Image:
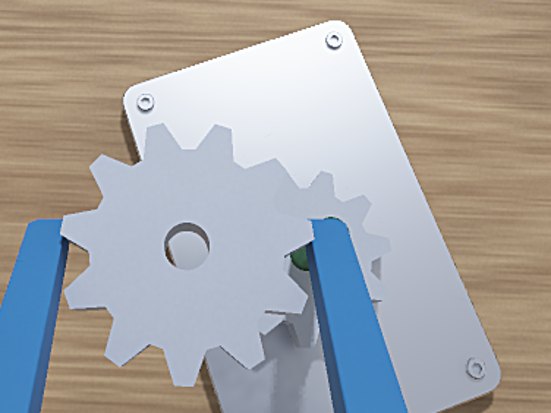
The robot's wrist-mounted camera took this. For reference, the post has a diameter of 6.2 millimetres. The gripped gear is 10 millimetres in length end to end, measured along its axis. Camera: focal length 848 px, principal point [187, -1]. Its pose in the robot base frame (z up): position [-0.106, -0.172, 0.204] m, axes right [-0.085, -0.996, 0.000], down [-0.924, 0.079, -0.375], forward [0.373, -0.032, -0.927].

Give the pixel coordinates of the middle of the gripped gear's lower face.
[186, 253]
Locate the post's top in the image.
[333, 234]
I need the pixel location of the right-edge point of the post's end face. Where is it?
[344, 234]
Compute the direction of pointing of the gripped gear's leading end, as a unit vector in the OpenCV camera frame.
[0.00, 0.37, 0.93]
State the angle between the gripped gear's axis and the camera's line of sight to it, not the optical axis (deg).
5 degrees
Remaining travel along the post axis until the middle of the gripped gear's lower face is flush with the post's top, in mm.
Unclear when looking along the axis: about 2 to 18 mm. A side view would settle it.
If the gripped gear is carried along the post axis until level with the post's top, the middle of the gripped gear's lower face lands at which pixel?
[186, 261]
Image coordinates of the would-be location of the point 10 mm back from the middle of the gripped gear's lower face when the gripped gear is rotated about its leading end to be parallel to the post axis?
[186, 246]
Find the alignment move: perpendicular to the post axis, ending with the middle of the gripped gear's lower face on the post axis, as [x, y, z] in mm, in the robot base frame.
[2.3, -25.4, 0.0]
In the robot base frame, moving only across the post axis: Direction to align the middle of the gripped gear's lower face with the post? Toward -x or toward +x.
+x
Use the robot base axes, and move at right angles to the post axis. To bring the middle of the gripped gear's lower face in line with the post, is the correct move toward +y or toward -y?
-y
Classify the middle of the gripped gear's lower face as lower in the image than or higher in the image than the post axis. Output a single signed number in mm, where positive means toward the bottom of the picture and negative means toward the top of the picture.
4.4
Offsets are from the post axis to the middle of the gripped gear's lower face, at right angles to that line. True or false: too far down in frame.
True
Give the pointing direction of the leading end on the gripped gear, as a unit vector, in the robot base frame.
[0.00, 0.00, -1.00]
